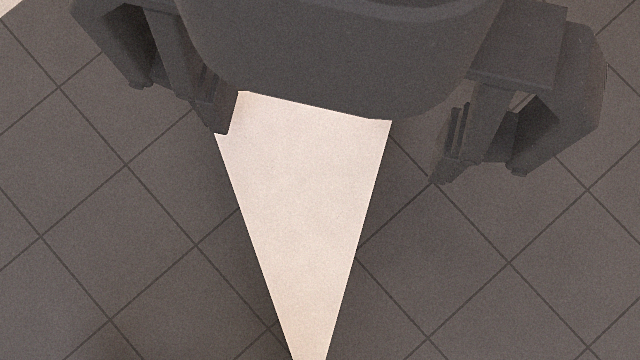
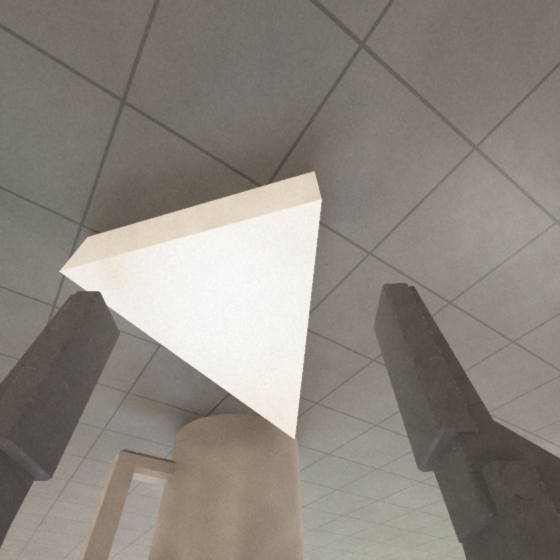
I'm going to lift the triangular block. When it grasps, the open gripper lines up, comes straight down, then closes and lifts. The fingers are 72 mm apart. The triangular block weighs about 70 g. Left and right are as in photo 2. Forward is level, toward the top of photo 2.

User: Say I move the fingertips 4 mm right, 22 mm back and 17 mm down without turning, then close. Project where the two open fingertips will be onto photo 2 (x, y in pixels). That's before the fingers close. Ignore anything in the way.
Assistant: (161, 322) and (365, 317)

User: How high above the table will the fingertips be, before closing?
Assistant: 10 mm

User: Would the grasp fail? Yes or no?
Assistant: Yes
